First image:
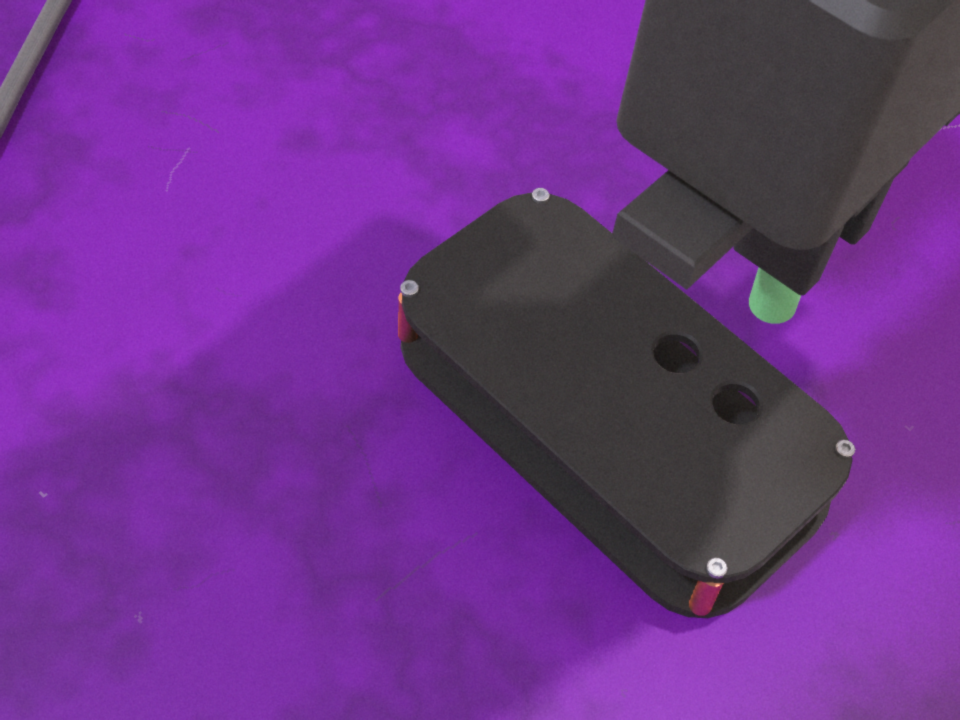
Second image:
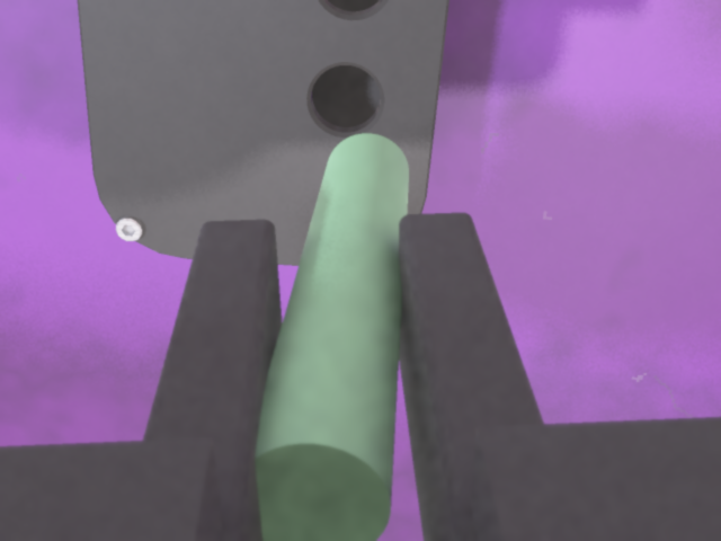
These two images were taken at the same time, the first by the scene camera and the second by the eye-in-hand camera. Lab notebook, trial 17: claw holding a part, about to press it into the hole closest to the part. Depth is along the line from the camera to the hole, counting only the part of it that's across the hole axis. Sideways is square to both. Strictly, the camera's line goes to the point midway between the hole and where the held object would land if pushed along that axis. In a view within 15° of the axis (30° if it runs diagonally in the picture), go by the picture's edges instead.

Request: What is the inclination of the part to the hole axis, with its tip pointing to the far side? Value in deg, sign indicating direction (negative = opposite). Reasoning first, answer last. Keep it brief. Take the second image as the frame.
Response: If it were straight, the part would be seen about 23° from end-on
It's seen about 22° from end-on
Its back end leans 23 - 22 = 1° to the near side, so its tip points to the far side
=> 1
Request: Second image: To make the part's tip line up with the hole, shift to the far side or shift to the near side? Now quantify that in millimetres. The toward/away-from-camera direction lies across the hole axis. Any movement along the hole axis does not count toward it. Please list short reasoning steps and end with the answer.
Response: The second image: tip at [367, 172], hole at [345, 100]
The first image: tip at [772, 303], hole at [736, 402]
Let g be the gap along the axis, d the offset away from the second image's camera, and s the offset to the right in the second image
s ≈ 3.4 mm
In the second image it looks 8.1 mm out along the axis: 0.31 g + 0.95 d - 0.04 s = 8.1
In the first image it looks 21.6 mm out along the axis: 0.57 g - 0.31 d + 0.76 s = 21.6
Solving: g = 32.3 mm, d = -1.9 mm
=> 1.9 mm to the far side
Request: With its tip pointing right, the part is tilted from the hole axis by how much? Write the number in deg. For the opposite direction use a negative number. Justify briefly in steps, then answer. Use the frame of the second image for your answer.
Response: Tip at [367, 172]
50 mm back along its center line: [320, 455]
If it were straight, that would be at [365, 460]
The difference has a component of 45.0 px left
At about 14.93 px/mm, that's 45.0 / 14.93 = 3.0 mm
Its back end leans asin(3.0 / 50) = 3° that way, so its tip points right
=> 3
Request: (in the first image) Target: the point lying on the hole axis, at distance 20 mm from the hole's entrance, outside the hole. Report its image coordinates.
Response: [756, 352]
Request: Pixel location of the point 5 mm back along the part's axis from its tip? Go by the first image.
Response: [777, 290]
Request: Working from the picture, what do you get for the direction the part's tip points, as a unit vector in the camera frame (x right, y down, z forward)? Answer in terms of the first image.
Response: [-0.01, 0.52, 0.85]
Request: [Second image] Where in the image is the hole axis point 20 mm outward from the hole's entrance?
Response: [341, 148]
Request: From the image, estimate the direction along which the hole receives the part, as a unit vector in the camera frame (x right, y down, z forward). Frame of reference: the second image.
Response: [0.01, -0.49, 0.87]
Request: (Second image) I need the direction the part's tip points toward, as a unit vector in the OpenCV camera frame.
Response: [0.07, -0.48, 0.88]
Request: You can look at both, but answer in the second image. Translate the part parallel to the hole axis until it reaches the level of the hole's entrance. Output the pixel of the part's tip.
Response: [368, 89]
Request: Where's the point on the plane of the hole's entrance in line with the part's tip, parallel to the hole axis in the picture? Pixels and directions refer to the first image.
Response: [739, 388]
